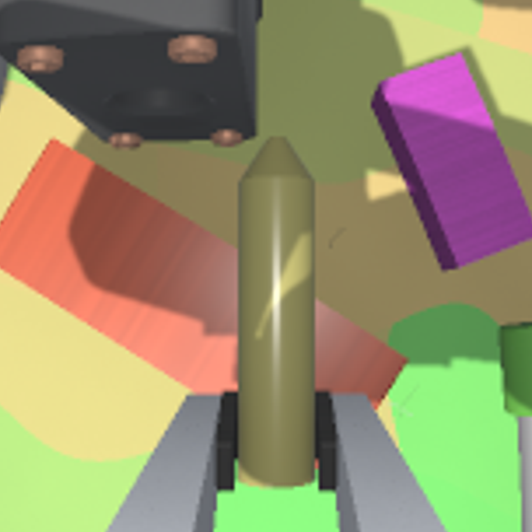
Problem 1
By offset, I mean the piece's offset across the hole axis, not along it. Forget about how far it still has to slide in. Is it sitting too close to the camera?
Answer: Yes
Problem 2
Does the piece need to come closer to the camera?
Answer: No.
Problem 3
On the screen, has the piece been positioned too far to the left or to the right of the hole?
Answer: It has been positioned too far to the right.
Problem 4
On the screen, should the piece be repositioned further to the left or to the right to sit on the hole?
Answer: It should be repositioned further to the left.
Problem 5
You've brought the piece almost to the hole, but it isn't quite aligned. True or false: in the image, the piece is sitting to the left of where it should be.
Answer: False
